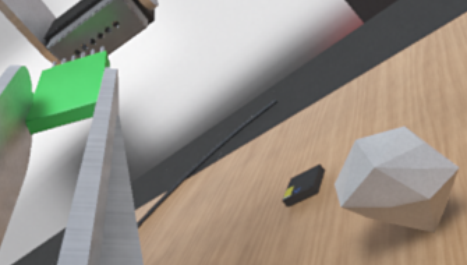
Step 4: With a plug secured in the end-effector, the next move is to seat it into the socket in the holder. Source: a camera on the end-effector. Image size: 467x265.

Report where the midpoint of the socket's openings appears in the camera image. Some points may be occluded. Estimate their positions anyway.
[96, 38]

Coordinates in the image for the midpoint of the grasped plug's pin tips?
[78, 55]

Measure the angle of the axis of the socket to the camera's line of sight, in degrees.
20 deg

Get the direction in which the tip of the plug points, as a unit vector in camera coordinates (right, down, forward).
[0.01, -0.38, 0.92]

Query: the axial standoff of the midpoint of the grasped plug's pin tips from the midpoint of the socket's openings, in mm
4.5 mm

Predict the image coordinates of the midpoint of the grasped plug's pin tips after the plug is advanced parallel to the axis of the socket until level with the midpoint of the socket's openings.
[80, 49]

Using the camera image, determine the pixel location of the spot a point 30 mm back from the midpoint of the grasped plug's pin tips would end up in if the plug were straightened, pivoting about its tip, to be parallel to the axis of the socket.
[59, 110]

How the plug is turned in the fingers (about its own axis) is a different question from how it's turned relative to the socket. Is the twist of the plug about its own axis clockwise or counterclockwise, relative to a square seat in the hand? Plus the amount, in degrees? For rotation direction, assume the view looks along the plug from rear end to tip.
Counterclockwise, 19 deg

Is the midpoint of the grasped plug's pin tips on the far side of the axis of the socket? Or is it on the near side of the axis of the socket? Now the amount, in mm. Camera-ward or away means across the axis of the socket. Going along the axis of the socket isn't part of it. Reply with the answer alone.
Far side, 4.1 mm

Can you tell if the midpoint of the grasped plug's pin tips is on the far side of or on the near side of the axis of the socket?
Far side

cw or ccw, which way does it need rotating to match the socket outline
ccw

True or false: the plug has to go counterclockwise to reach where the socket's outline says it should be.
True.

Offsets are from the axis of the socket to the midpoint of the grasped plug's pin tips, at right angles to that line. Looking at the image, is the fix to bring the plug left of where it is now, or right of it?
The fix is to bring it right.

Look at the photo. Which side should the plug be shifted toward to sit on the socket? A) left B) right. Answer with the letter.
B

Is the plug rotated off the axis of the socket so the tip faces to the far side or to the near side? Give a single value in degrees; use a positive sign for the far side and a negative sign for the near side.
-2
